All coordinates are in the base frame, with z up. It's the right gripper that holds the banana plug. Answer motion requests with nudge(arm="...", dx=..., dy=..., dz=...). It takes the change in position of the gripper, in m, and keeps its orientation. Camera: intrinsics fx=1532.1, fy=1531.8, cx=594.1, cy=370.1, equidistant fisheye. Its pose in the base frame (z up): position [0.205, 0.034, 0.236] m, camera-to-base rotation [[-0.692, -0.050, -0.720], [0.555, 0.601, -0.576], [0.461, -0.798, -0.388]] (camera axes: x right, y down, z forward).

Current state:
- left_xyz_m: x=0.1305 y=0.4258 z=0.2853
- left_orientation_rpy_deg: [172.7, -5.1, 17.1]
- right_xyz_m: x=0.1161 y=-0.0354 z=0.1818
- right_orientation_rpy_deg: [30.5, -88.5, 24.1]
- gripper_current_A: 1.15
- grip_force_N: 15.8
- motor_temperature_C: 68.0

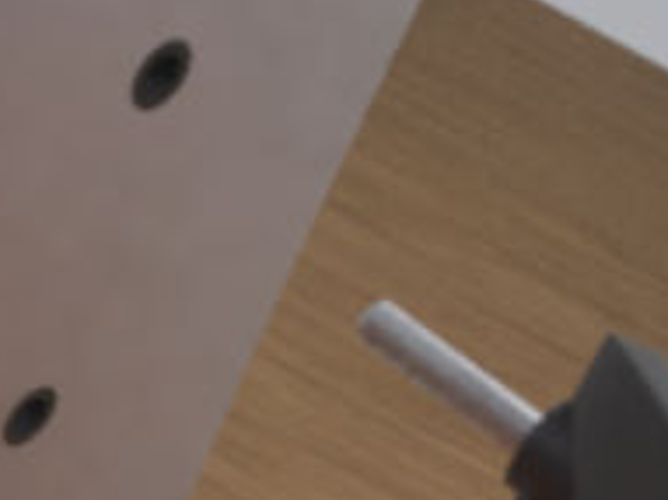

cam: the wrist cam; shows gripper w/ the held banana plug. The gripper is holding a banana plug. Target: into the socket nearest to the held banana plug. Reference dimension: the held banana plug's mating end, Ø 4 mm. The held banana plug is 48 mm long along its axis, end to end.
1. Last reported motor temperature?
68.0 C
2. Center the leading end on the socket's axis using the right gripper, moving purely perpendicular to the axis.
nudge(arm="right", dx=-0.0016, dy=-0.0007, dz=0.0059)
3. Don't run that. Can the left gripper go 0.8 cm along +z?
nudge(arm="left", dx=0.0000, dy=0.0000, dz=0.0080)
